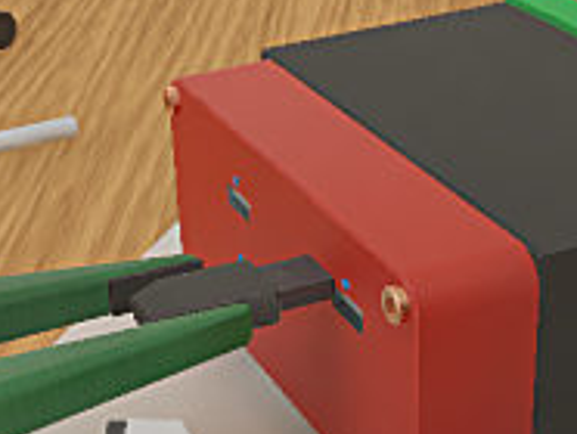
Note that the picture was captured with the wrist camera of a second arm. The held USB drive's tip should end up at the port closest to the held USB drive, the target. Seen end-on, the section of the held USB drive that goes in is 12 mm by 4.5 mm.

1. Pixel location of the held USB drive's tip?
(322, 275)
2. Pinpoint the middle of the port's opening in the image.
(347, 308)
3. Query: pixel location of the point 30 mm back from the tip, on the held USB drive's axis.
(172, 312)
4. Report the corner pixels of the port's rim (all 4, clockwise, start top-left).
(332, 282), (362, 311), (362, 336), (332, 306)
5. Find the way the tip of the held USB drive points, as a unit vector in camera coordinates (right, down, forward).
[0.94, -0.23, 0.26]
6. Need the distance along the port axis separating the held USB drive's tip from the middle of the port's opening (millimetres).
1.6 mm
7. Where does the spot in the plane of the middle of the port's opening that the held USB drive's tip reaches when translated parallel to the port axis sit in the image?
(329, 273)
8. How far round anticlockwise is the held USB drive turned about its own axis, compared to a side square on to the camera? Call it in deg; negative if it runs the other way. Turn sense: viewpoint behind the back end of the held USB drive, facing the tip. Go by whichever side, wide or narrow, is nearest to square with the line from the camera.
-28
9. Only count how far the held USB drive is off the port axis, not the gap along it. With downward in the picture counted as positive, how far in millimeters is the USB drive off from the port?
-7.2 mm
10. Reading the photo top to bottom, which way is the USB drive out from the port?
Toward the top
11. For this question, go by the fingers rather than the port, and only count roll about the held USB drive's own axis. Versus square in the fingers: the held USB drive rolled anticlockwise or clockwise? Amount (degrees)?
0°
